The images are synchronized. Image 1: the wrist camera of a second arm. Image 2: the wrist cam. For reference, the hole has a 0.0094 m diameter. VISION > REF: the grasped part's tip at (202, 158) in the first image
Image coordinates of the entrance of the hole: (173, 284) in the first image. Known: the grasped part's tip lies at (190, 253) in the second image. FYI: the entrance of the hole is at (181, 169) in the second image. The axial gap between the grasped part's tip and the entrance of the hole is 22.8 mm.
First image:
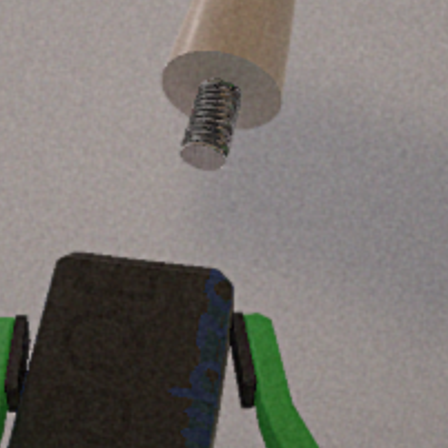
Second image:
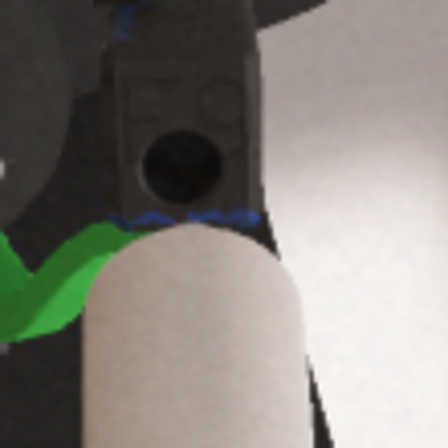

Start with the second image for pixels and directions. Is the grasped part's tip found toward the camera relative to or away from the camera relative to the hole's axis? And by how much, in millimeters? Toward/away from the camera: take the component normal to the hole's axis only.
0.8 mm away
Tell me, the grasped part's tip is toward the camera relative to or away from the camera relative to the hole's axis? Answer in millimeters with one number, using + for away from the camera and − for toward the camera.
+0.8
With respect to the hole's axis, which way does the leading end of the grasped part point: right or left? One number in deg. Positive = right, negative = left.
-1
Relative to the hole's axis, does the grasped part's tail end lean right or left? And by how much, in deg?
1 deg right
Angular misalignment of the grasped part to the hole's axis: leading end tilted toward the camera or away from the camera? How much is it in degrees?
5 deg toward
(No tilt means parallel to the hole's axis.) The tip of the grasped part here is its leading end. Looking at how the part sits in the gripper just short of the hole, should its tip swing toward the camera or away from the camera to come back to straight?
Its tip should swing 5° away from the camera.
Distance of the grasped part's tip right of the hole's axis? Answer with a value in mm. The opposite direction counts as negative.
+1.2
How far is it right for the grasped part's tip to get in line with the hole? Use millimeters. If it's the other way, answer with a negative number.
-1.2
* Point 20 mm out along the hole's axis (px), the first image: (193, 168)
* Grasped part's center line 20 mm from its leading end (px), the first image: (228, 65)
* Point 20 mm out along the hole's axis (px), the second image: (179, 235)
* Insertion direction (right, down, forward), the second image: [-0.03, -0.26, 0.96]
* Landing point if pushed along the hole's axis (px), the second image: (191, 176)
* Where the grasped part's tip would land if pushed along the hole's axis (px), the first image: (179, 287)
